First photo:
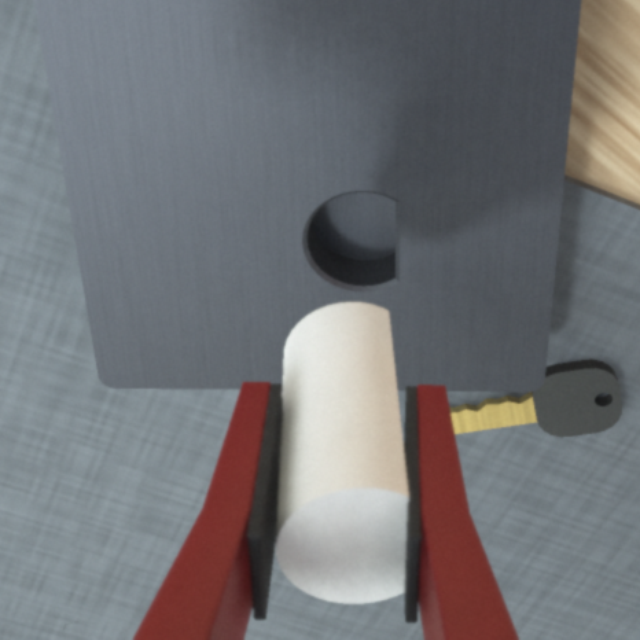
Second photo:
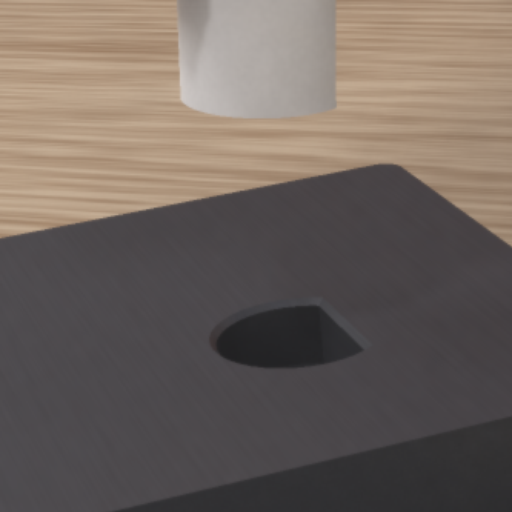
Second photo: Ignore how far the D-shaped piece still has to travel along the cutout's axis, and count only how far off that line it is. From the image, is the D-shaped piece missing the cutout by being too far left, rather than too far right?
Yes

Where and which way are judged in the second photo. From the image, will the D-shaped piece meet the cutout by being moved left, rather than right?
No

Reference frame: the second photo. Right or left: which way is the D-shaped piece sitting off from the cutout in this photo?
left

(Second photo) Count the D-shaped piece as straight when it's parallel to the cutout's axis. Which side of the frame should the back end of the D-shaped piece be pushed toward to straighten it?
Left
